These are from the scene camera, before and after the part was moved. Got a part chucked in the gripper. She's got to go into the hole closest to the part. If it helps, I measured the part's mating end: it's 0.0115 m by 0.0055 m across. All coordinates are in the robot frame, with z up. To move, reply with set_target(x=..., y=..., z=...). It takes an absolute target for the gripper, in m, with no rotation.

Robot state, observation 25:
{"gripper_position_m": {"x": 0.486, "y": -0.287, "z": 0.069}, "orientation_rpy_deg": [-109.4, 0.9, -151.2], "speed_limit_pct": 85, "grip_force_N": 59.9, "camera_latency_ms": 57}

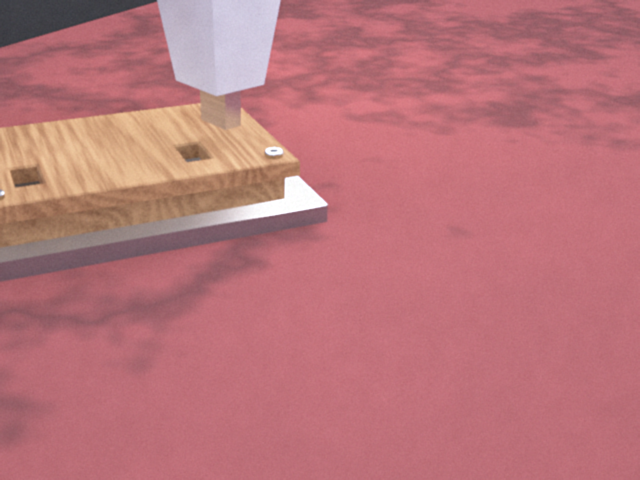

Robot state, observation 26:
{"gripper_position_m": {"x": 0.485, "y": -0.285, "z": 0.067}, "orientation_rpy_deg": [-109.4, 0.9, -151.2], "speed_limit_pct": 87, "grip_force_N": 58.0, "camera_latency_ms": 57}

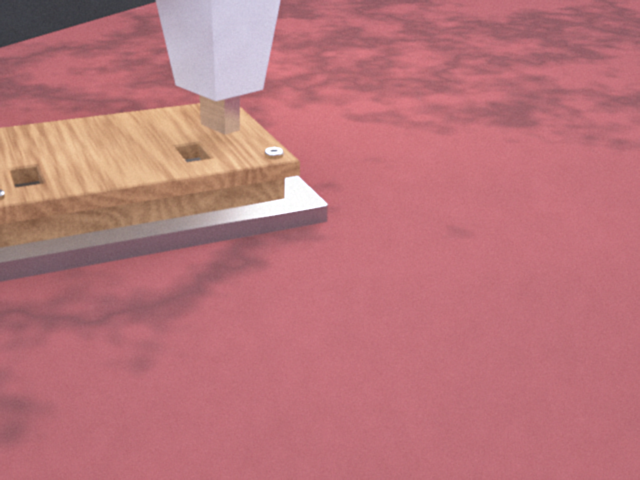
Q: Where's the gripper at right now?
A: {"x": 0.485, "y": -0.285, "z": 0.067}
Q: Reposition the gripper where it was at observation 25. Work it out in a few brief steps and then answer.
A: Now at {"x": 0.485, "y": -0.285, "z": 0.067}
Move by {"x": 0.001, "y": -0.002, "z": 0.002}
x: 0.485 + 0.001 = 0.486
y: -0.285 - 0.002 = -0.287
z: 0.067 + 0.002 = 0.069
So: set_target(x=0.486, y=-0.287, z=0.069)
